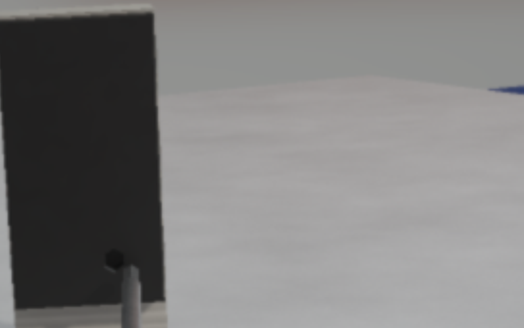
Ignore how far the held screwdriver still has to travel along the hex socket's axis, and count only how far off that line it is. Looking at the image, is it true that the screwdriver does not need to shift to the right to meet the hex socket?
Yes
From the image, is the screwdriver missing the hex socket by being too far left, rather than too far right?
No
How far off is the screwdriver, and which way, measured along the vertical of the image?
1 mm toward the bottom
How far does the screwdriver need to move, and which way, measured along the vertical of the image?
1 mm toward the top
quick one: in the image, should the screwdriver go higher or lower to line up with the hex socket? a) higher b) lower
a
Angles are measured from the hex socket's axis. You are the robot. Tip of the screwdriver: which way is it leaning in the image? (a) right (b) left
a
